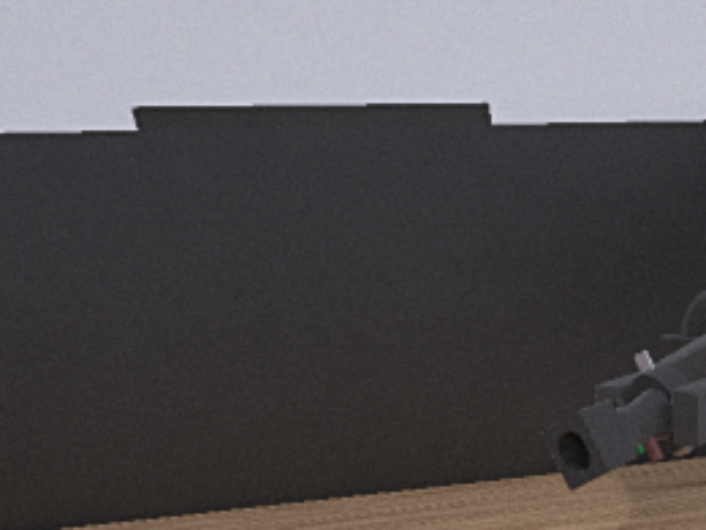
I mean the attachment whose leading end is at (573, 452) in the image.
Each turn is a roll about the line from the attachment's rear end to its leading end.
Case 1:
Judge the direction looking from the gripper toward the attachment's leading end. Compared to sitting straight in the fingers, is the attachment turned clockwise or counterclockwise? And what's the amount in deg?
Clockwise, 26°
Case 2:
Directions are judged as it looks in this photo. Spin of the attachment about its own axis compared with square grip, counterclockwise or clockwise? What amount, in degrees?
Counterclockwise, 26°
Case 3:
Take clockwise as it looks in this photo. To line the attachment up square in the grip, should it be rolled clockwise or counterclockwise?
Clockwise
